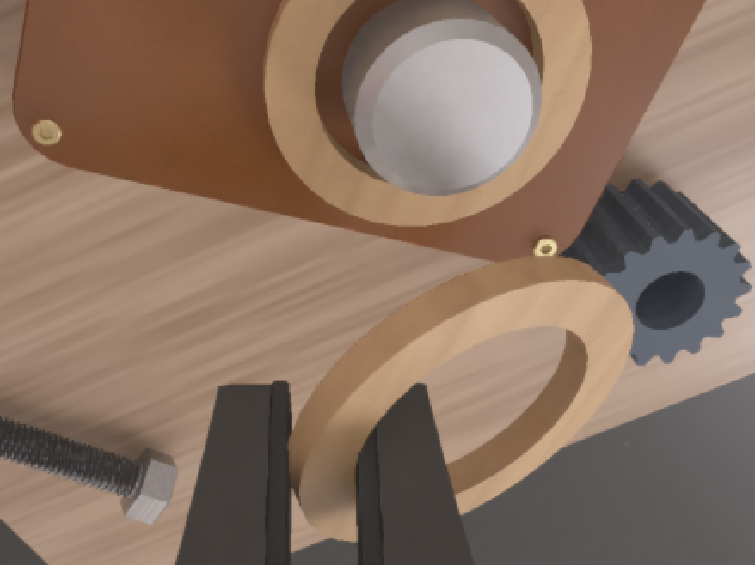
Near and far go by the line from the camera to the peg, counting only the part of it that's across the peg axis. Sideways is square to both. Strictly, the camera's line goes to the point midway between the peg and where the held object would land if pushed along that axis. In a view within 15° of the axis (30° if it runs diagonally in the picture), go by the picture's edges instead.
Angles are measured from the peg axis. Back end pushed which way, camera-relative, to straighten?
Toward the camera.
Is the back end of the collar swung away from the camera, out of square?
Yes
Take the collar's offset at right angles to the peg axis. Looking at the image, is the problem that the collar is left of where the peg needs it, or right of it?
It's left of it.
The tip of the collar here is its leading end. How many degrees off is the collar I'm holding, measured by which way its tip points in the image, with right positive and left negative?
-11.2°
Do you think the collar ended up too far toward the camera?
No
